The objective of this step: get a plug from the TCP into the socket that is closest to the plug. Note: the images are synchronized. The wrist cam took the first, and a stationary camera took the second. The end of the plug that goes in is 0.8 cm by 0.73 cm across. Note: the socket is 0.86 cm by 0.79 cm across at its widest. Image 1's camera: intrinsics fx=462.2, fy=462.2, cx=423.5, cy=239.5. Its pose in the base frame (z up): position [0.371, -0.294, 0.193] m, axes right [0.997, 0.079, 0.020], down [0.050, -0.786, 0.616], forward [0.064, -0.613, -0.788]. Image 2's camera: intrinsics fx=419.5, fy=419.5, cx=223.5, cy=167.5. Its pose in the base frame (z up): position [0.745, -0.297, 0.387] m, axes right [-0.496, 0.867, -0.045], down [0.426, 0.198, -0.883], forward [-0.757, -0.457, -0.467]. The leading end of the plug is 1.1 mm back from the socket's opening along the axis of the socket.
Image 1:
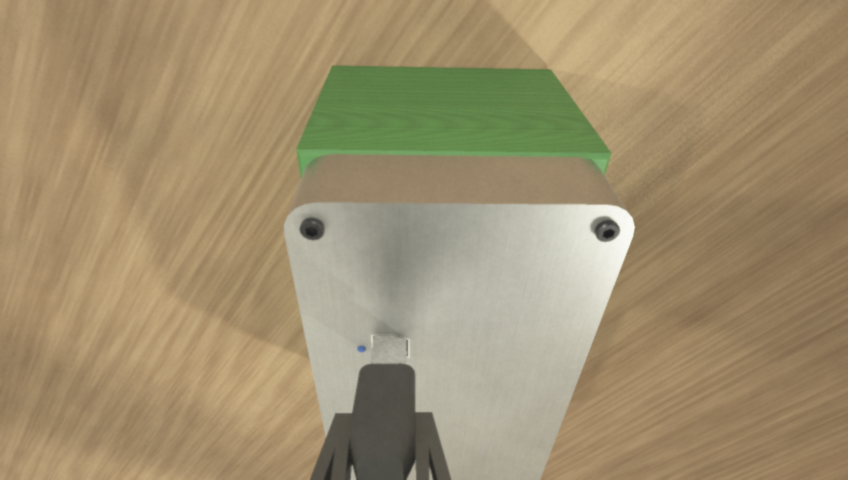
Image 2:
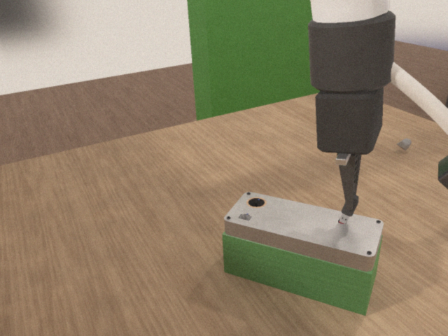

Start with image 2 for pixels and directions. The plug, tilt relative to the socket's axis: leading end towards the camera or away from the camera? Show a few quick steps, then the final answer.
If it were straight, the plug would be seen about 56° from end-on
It's seen about 55° from end-on
Its tail end leans 56 - 55 = 1° towards the camera, so its leading end points away from the camera
Final answer: Away
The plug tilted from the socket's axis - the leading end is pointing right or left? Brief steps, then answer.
Leading end at [343, 221]
30 mm back along its center line: [353, 199]
If it were straight, that would be at [345, 196]
The difference has a component of 8.0 px right
At about 1.03 px/mm, that's 8.0 / 1.03 = 7.8 mm
Its tail end leans asin(7.8 / 30) = 15° that way, so its leading end points left
Final answer: Left
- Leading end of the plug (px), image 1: [390, 349]
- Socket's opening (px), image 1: [390, 348]
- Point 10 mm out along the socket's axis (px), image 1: [389, 385]
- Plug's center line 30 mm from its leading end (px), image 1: [381, 458]
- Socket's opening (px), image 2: [342, 221]
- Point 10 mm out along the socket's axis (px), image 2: [342, 213]
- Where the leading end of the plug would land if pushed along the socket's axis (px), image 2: [342, 221]
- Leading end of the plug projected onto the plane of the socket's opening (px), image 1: [390, 345]
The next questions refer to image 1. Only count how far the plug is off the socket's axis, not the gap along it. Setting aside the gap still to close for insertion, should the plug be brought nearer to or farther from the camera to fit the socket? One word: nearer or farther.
farther
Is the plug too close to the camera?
Yes.
